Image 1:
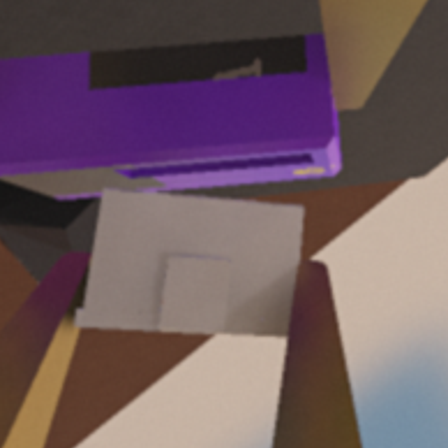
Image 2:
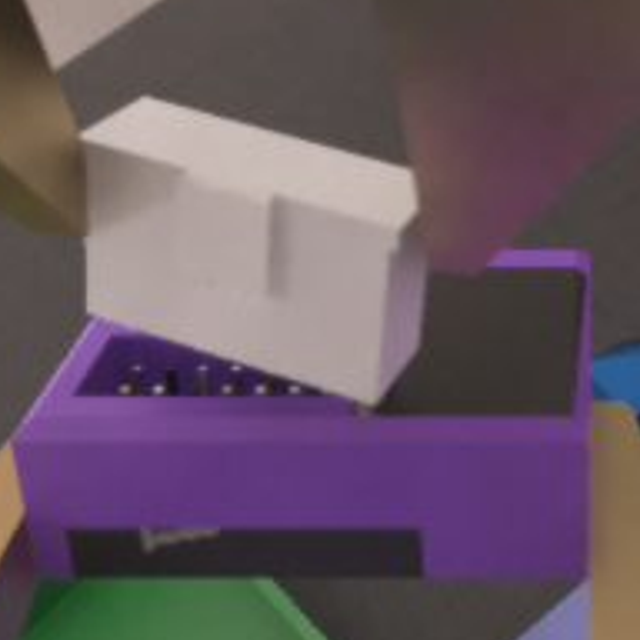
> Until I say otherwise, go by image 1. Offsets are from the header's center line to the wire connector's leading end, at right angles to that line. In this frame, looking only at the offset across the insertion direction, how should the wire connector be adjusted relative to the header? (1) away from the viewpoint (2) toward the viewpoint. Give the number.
1
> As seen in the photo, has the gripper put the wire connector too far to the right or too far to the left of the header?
It has put it too far to the left.
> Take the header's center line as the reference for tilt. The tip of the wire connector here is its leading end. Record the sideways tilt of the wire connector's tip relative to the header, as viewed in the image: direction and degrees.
Right, 8°
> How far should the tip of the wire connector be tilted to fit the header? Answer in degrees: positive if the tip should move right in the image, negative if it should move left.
-8°
